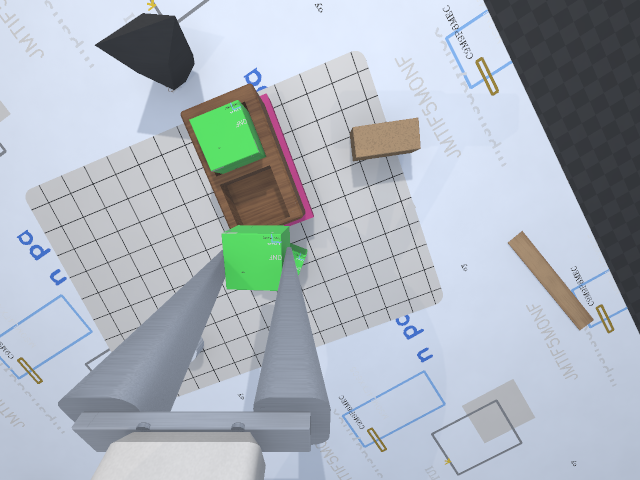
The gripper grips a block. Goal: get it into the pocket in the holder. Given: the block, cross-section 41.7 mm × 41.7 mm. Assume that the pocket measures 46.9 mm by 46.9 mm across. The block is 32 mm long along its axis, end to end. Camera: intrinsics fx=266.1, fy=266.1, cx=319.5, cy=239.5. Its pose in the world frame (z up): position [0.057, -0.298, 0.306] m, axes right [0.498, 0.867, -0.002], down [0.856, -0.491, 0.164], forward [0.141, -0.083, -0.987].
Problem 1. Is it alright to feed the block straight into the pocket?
Not yet. Tilt the block's tail end 4° right and 4° up in the image, pivoting on its leading end. Turn it 21° counterclockwise, as seen from its tail end. Shift the block 11.6 mm left and 39.8 mm up in the image. Then guide it straight in.
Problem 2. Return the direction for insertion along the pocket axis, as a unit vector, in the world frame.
[0.00, 0.00, -1.00]
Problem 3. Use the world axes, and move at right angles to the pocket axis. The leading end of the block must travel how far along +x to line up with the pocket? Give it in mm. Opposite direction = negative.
-40.3
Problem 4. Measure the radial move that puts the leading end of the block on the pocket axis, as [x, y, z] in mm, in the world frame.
[-40.3, 9.8, 0.0]
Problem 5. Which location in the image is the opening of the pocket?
[255, 200]
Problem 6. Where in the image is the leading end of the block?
[265, 250]
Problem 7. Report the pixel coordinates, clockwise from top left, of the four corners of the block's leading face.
[238, 225], [289, 226], [290, 274], [242, 273]
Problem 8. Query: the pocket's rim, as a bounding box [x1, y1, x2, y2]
[219, 165, 290, 235]
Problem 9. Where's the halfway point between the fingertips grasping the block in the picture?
[259, 253]
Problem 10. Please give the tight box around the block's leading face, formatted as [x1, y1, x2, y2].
[238, 225, 290, 274]
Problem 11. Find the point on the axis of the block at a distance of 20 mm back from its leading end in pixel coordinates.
[257, 257]
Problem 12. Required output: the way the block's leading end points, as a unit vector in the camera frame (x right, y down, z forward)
[0.08, -0.23, 0.97]
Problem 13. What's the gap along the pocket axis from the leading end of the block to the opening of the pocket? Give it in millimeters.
Hard to tell from nearly end-on: roughly 14 to 39 mm. A look from the side would help.
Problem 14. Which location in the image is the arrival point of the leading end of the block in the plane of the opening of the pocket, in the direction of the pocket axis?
[270, 245]
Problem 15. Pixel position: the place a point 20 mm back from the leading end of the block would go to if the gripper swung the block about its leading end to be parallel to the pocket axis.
[259, 256]
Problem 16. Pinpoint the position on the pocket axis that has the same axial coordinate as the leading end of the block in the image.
[248, 201]
